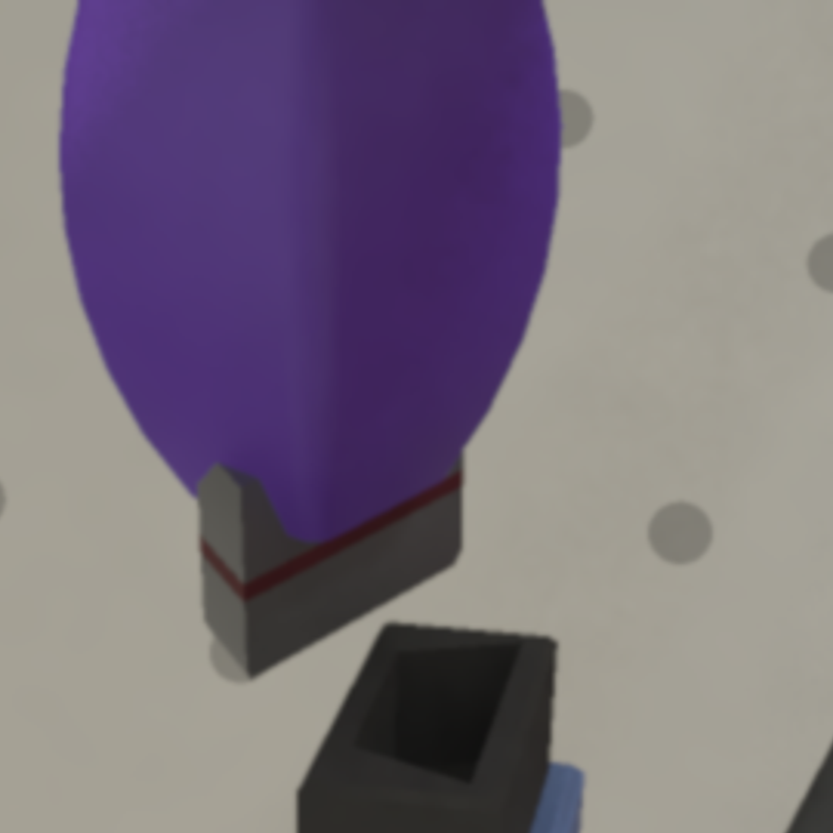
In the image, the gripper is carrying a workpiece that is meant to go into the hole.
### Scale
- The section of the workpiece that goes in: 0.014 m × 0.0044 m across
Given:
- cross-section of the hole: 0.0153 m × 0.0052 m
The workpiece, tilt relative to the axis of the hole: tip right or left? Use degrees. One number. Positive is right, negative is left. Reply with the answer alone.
+1
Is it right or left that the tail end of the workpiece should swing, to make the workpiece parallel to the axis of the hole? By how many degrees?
Right, 1 degree
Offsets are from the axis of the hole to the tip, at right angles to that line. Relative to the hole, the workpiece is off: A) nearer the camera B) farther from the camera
B
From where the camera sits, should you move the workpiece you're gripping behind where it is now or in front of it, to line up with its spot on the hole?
In front
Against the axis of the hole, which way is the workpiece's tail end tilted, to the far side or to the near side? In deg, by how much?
Near side, 7 degrees
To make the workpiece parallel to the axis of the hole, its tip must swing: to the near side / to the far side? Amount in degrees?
Near side, 7 degrees
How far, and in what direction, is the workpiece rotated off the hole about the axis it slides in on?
29 degrees clockwise
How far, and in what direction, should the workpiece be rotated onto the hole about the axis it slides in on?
29 degrees counterclockwise
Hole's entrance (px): (436, 702)
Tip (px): (320, 605)
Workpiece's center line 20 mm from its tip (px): (312, 138)
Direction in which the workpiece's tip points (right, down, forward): [0.01, 0.82, 0.57]
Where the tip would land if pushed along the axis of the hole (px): (319, 660)
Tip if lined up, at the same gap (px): (439, 645)
